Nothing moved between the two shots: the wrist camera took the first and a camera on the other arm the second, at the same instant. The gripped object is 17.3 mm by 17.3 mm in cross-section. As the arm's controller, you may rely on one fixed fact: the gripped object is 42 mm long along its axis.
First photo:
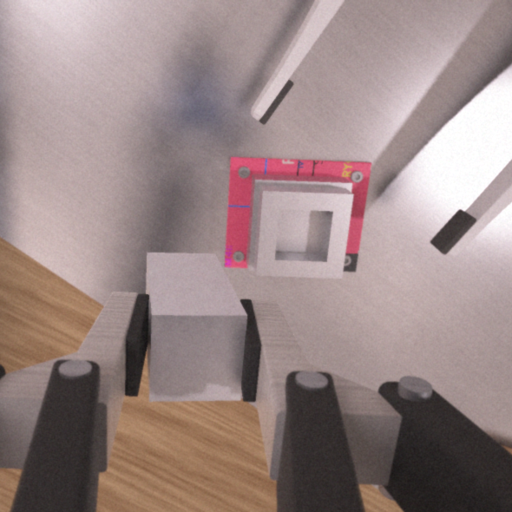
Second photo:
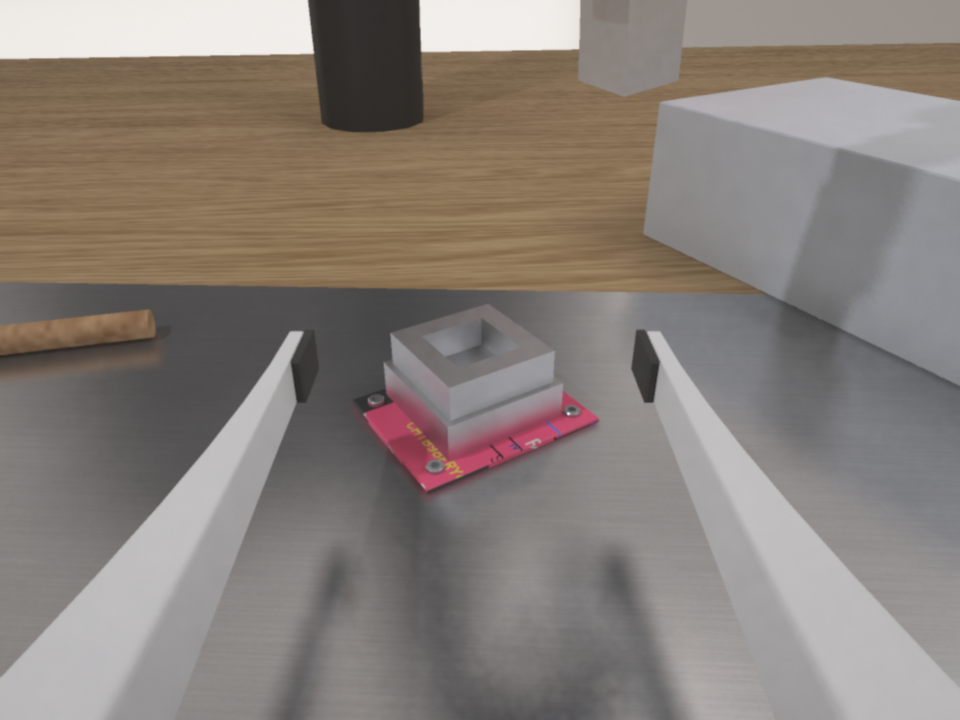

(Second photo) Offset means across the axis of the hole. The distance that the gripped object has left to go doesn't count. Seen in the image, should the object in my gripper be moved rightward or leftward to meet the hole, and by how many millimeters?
Leftward, 37 mm

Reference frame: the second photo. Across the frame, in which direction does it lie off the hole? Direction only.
right

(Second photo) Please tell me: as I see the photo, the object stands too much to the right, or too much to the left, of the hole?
Too much to the right

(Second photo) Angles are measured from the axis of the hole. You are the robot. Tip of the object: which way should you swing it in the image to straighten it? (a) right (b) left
b

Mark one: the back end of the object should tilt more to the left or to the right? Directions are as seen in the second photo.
right

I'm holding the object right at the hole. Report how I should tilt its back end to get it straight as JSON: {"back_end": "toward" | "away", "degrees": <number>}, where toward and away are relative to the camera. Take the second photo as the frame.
{"back_end": "away", "degrees": 6.8}

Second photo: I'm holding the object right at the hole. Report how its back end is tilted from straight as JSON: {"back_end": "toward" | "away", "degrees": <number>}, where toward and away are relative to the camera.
{"back_end": "toward", "degrees": 6.8}

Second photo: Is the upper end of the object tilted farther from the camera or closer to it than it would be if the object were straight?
closer

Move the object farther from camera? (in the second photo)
No

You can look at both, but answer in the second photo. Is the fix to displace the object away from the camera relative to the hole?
No

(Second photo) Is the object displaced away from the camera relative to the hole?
Yes
